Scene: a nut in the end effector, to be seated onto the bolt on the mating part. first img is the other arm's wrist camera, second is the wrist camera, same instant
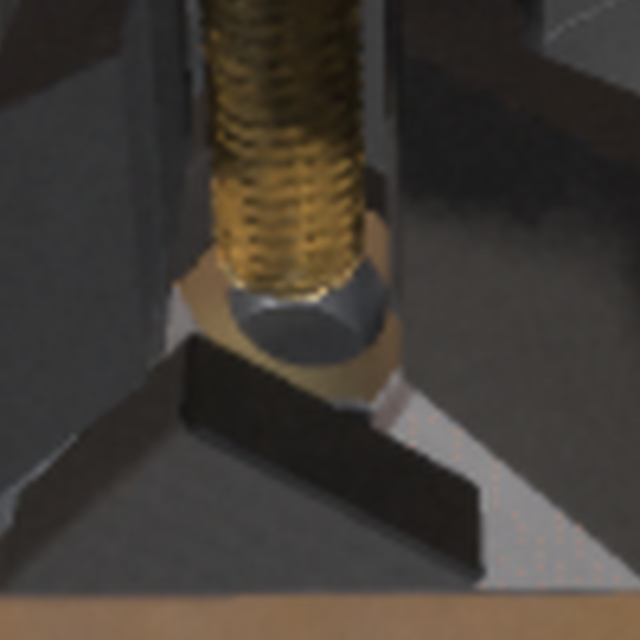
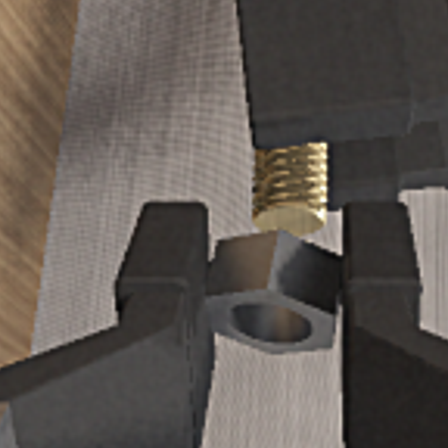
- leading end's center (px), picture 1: [309, 298]
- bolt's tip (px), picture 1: [291, 249]
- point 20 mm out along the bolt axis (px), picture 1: [299, 453]
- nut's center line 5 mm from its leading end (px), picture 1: [301, 340]
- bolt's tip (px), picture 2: [289, 222]
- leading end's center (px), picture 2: [281, 265]
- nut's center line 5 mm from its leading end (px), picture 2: [274, 299]
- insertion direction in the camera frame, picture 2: [0.00, -0.92, 0.39]
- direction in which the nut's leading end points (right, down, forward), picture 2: [0.15, -0.85, 0.51]
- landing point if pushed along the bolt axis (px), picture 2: [282, 226]
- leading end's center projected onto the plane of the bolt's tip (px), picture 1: [307, 239]
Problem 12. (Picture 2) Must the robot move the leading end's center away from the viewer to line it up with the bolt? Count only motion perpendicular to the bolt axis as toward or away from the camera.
no
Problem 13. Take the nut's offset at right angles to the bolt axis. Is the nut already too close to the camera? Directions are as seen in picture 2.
No
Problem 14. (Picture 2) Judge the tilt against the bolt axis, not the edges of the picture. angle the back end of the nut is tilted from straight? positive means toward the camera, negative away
+8°
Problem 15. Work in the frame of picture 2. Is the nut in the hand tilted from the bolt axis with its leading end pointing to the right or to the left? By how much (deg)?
9° right
